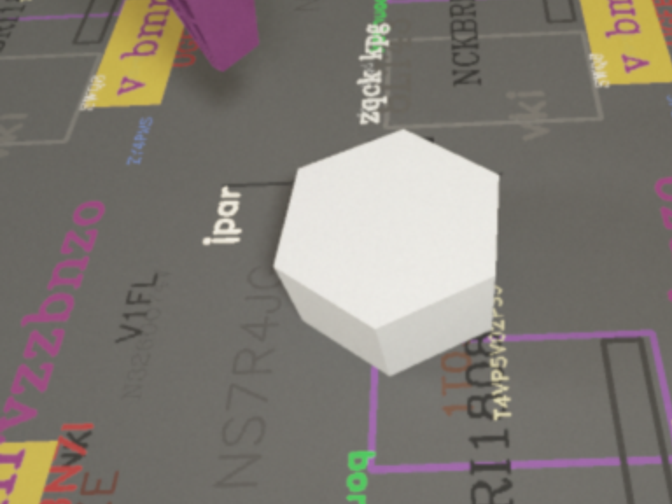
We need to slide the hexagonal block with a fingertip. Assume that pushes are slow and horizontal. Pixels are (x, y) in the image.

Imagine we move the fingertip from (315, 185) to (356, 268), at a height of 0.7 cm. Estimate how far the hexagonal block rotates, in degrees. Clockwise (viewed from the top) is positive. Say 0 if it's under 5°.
-29
